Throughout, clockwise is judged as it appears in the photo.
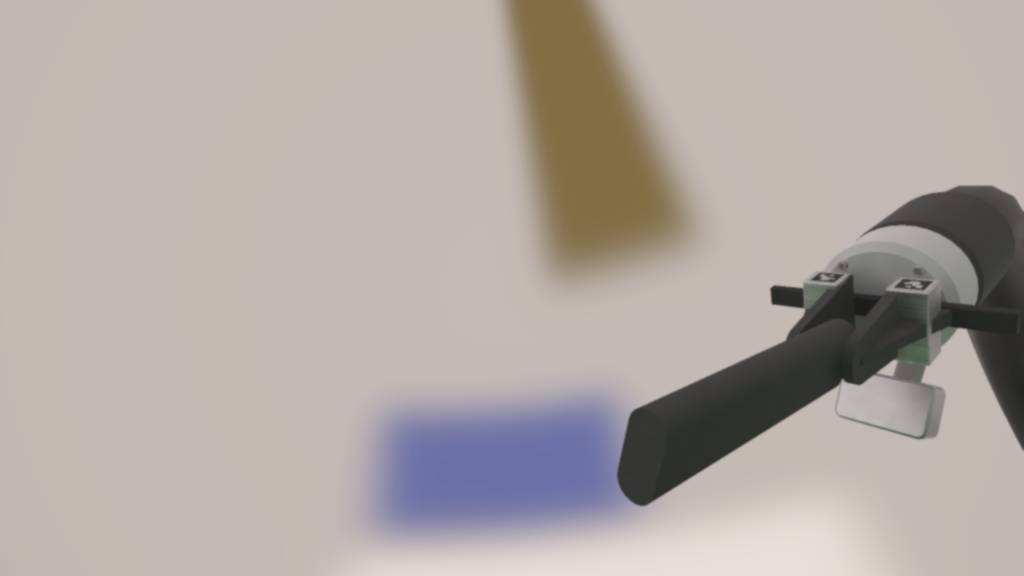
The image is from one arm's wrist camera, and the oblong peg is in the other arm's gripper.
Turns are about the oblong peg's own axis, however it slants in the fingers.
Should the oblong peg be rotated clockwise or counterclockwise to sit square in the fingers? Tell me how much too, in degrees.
16 degrees counterclockwise
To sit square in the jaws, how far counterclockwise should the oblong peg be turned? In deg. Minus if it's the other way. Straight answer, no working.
+16
